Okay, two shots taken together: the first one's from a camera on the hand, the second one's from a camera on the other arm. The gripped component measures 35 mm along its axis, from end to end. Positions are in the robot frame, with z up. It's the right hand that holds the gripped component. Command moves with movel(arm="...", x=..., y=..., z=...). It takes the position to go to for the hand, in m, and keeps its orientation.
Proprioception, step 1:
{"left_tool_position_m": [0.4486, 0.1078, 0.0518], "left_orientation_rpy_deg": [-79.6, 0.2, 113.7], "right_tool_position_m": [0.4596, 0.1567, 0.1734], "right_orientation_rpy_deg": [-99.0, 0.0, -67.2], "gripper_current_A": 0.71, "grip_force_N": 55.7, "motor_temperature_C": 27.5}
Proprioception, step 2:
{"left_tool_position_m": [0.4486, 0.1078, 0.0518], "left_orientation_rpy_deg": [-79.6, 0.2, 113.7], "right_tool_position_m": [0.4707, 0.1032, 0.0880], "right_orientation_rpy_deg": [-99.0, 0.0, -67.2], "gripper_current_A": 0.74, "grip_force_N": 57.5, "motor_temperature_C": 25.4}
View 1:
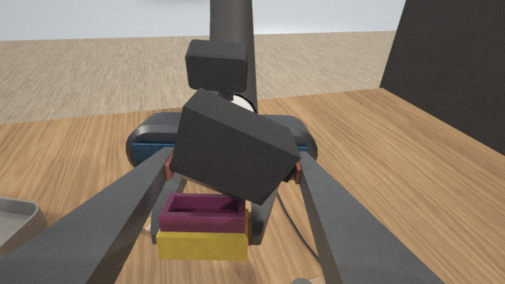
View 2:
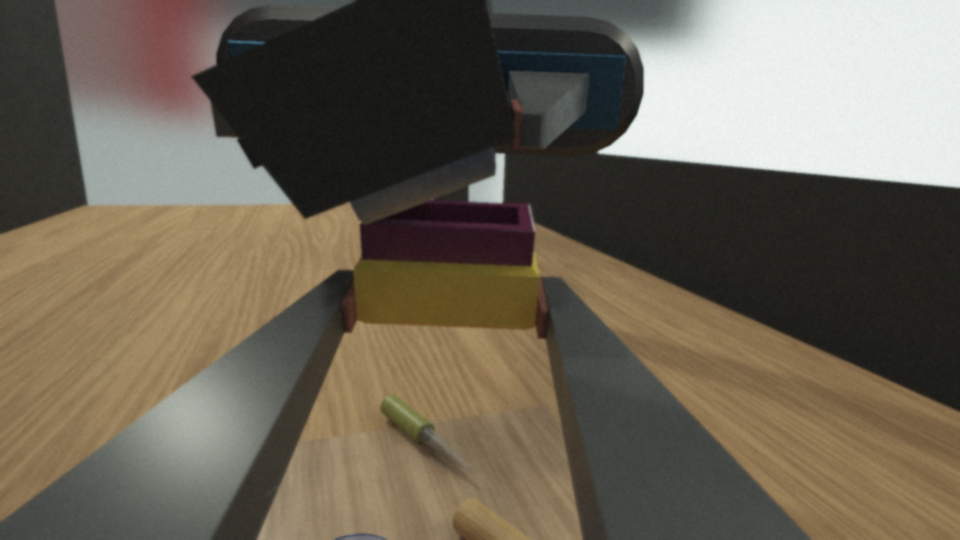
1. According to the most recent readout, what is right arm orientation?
[-99.0, 0.0, -67.2]
